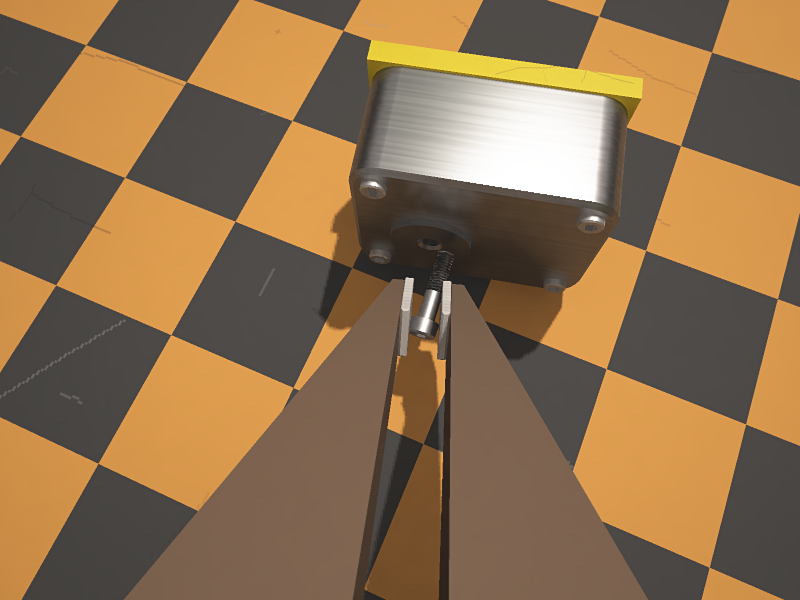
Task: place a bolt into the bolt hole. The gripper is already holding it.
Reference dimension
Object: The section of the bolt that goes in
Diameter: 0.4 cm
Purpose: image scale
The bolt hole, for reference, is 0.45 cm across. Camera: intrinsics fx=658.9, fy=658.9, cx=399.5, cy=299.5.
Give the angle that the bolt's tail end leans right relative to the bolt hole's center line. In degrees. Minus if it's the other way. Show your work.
Tip at [446, 253]
10 mm back along its center line: [433, 295]
If it were straight, that would be at [438, 295]
The difference has a component of 5.4 px left
At about 4.56 px/mm, that's 5.4 / 4.56 = 1.2 mm
Its tail end leans asin(1.2 / 10) = 7° that way, so its tip points right
=> -7

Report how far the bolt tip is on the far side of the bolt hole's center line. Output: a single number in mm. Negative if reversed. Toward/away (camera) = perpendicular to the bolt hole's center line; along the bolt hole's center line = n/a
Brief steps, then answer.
Tip at [446, 253], bolt hole at [429, 244]
Gap along the axis ≈ 2.1 mm
Pushed straight in, it lands at [447, 245]
Its miss has a component of 2.1 px to the near side
Scale that way ≈ 1.84 px/mm
Offset = 2.1 / 1.84 = 1.1 mm
=> -1.1

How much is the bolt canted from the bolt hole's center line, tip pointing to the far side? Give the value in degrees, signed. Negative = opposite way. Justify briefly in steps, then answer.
Tip at [446, 253]
10 mm back along its center line: [433, 295]
If it were straight, that would be at [438, 295]
The difference has a component of 1.6 px to the far side
At about 1.57 px/mm, that's 1.6 / 1.57 = 1.0 mm
Its tail end leans asin(1.0 / 10) = 6° that way, so its tip points to the near side
=> -6

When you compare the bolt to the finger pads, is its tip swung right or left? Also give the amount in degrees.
12° right

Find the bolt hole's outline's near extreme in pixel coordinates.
[430, 240]

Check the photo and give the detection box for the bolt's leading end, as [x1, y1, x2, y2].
[437, 250, 454, 257]

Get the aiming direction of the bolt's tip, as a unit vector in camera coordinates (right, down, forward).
[0.30, -0.93, 0.22]

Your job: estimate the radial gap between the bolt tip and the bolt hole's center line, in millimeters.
4.2
